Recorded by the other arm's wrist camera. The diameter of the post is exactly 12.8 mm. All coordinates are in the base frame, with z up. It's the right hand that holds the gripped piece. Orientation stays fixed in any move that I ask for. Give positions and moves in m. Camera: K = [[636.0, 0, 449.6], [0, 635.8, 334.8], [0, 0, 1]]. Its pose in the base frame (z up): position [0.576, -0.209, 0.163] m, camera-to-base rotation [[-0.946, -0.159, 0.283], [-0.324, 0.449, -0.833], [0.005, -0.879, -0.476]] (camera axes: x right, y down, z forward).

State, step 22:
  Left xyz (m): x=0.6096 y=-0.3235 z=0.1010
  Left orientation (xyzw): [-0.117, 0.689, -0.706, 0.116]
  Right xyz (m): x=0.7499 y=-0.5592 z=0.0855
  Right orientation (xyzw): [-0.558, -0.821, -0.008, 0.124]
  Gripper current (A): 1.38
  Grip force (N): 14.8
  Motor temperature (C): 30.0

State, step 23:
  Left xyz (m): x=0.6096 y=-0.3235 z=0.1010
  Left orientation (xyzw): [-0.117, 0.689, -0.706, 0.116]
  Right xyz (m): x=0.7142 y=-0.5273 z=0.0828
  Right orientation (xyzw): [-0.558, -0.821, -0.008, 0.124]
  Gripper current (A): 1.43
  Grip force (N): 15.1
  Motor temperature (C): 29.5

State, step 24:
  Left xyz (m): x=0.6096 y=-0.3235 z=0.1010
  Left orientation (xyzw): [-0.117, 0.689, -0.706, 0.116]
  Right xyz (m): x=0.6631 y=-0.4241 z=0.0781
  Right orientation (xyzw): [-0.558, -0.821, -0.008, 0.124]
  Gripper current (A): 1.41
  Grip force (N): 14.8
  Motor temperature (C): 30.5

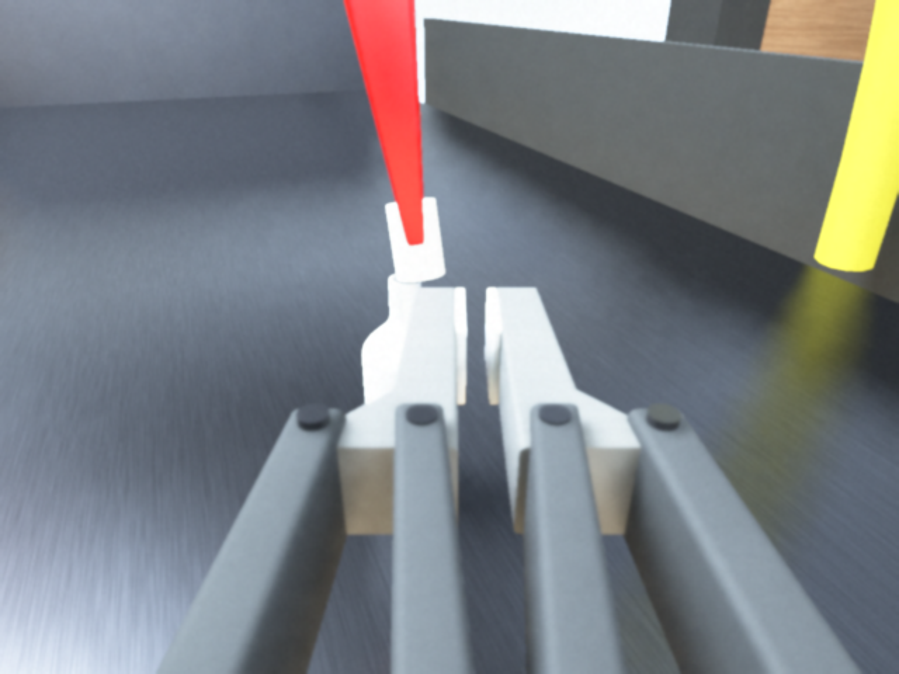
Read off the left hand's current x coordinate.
0.6096 m

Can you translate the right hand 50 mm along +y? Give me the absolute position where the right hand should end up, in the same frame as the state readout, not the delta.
x=0.6631 y=-0.3741 z=0.0781

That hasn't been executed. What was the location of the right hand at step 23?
x=0.7142 y=-0.5273 z=0.0828
